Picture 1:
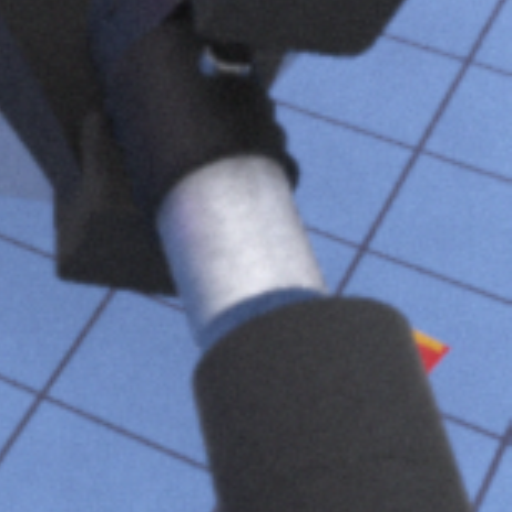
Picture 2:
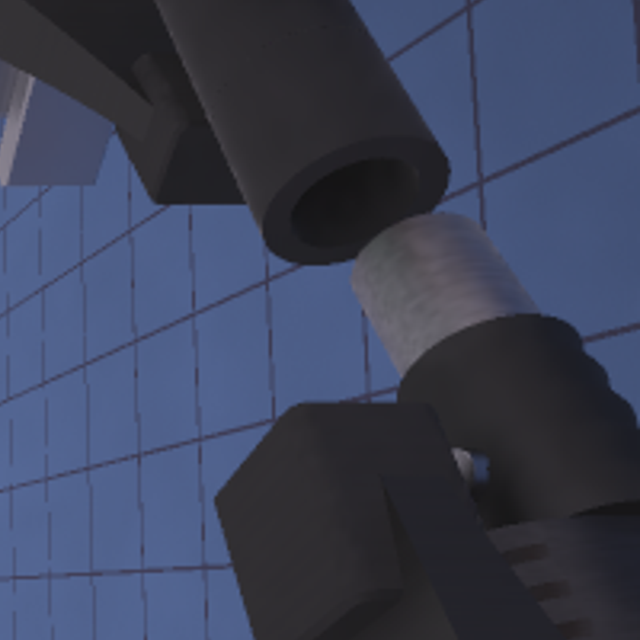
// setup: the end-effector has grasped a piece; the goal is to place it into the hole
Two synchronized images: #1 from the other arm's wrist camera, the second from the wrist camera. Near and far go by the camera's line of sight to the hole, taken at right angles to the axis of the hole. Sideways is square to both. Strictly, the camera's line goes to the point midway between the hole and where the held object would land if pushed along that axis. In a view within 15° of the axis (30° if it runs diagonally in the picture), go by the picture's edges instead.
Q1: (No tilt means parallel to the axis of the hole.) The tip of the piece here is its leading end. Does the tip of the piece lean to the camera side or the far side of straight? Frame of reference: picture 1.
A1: It leans to the far side, by 6°.

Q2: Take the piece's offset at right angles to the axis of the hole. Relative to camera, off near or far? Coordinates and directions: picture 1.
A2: Far

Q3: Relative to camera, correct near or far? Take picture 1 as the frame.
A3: Near

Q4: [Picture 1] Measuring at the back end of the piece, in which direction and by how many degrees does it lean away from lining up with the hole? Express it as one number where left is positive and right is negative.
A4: +3°

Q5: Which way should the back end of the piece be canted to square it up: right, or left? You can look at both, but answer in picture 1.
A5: It should be canted right.

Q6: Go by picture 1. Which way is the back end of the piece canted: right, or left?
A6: It's canted left.

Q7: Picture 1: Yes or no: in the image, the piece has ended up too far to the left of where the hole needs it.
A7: Yes

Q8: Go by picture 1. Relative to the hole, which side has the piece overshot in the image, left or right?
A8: Left
